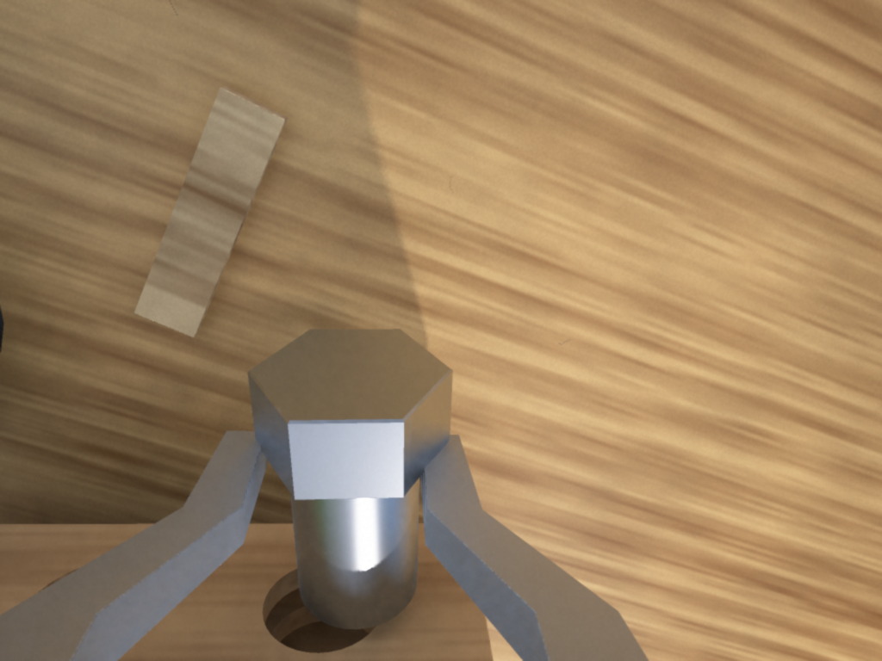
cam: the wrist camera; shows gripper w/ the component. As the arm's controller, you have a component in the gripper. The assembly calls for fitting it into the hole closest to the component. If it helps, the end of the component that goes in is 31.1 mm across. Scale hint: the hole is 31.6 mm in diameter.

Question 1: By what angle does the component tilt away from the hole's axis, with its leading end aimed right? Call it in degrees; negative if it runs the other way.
2

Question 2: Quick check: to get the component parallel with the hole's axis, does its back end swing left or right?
Right

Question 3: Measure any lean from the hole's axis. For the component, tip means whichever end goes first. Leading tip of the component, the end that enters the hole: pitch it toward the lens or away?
Toward the lens

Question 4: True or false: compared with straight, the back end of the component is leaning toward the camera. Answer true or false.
true

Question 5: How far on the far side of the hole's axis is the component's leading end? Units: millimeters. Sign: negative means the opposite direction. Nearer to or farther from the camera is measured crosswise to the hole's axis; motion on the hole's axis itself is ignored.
2.5

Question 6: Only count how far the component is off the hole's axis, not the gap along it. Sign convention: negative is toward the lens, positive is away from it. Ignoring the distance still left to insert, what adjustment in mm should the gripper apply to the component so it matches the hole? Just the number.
-2.5

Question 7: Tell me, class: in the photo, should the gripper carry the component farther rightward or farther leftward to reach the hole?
It should carry it farther leftward.

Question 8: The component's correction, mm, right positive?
-9.1 mm
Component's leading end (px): (358, 579)
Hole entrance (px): (324, 603)
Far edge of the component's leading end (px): (357, 536)
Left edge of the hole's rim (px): (262, 607)
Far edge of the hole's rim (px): (325, 561)
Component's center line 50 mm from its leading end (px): (353, 425)
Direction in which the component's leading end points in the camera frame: [-0.03, 0.88, 0.47]
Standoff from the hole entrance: 5.4 mm
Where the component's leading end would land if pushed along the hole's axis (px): (358, 594)
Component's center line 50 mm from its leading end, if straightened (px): (360, 414)
